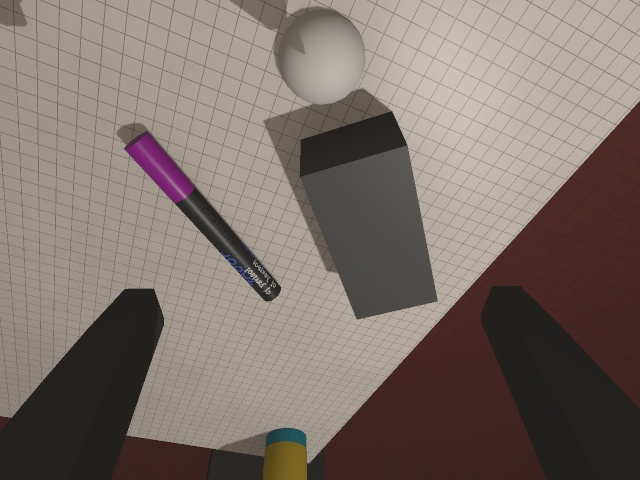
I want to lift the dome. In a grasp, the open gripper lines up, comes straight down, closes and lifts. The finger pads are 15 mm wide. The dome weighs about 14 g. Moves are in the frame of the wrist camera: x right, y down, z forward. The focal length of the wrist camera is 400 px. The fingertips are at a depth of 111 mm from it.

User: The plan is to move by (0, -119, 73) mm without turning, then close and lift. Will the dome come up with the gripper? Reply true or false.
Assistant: false

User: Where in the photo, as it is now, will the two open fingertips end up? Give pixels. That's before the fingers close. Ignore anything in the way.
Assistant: (222, 17) and (420, 20)

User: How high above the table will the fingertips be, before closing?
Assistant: 12 mm
